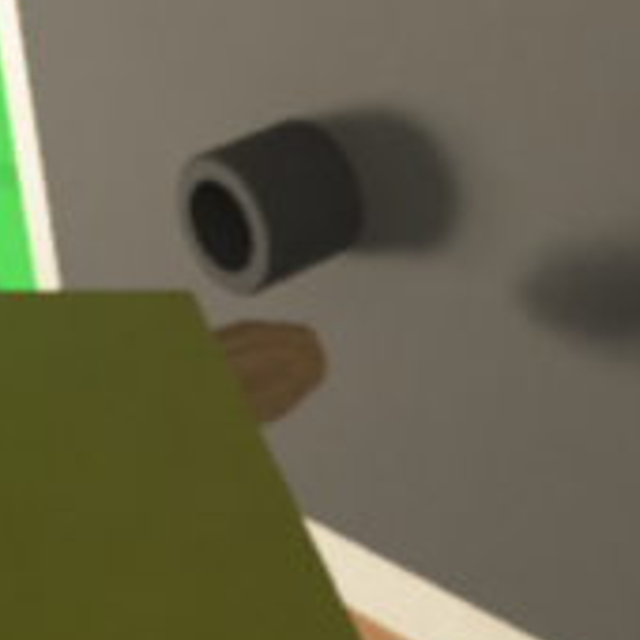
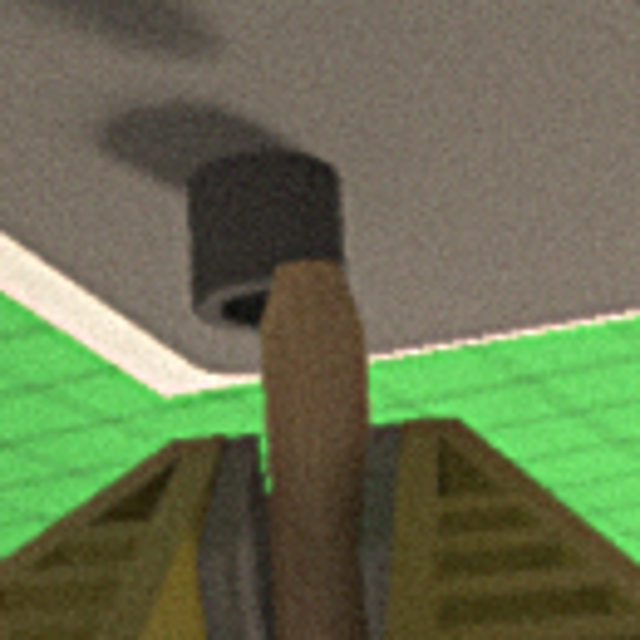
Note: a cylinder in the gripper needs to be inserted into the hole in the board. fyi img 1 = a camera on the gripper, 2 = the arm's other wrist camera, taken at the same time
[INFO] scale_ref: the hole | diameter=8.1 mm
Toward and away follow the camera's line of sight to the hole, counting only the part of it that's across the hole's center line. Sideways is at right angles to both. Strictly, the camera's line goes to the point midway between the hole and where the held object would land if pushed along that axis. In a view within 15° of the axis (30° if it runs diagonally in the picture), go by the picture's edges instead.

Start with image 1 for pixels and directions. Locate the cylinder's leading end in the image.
(308, 354)

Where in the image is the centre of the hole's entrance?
(220, 226)

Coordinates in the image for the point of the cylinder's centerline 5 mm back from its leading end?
(253, 372)

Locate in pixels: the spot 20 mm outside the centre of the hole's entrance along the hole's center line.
(20, 313)

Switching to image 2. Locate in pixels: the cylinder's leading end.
(309, 268)

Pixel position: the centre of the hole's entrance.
(270, 309)

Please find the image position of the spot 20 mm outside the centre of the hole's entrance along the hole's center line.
(282, 561)

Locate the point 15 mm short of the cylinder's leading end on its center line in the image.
(321, 476)

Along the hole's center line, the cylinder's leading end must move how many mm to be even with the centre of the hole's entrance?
1.7 mm

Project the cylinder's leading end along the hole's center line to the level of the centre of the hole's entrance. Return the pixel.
(307, 245)

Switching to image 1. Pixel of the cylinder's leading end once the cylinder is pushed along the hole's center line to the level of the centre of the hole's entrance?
(324, 345)

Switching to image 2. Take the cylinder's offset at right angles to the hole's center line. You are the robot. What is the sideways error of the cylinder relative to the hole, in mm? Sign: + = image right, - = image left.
+3.0 mm

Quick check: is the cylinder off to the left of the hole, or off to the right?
It's off to the right.

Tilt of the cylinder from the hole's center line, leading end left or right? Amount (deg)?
0°

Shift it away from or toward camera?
Away

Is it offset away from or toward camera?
Toward

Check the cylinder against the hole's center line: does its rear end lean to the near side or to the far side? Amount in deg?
9° to the far side
